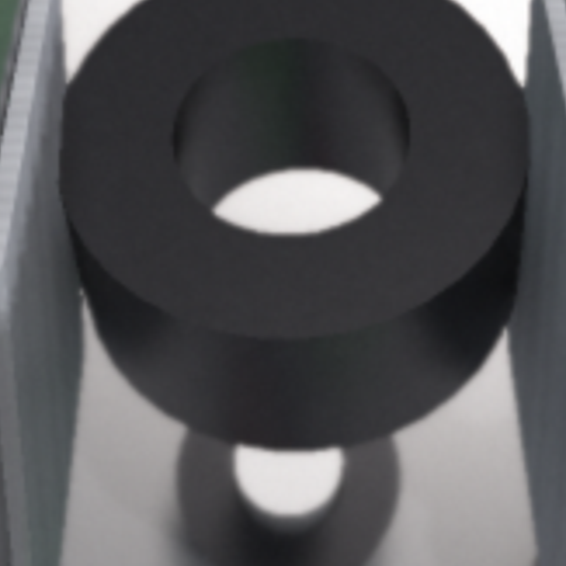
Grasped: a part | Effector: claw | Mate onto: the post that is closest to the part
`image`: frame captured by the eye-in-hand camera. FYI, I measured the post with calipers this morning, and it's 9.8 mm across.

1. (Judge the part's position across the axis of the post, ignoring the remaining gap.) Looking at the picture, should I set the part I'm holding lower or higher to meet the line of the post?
lower
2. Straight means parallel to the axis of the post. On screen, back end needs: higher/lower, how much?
Lower, 21°
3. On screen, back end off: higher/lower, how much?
Higher, 21°
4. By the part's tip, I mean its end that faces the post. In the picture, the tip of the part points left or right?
right
